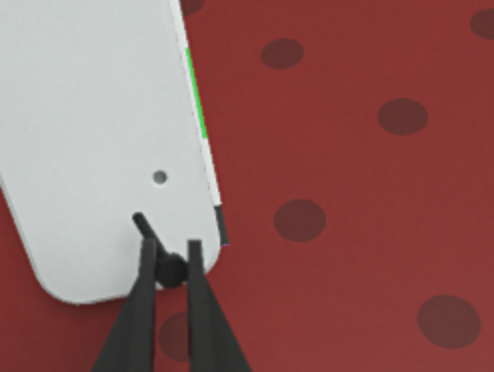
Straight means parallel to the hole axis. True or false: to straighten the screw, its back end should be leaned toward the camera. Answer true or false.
true
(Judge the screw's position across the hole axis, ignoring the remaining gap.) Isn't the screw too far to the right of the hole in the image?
No
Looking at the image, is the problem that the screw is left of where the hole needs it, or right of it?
It's left of it.
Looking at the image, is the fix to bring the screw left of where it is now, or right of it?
The fix is to bring it right.
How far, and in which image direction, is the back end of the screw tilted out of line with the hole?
19° to the right
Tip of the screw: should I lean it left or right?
Right.
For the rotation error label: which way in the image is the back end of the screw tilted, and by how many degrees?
Right, 19°
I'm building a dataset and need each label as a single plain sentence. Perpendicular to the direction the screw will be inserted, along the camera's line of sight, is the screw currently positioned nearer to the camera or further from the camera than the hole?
It is positioned further from the camera.
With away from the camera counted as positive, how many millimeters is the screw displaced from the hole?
5 mm
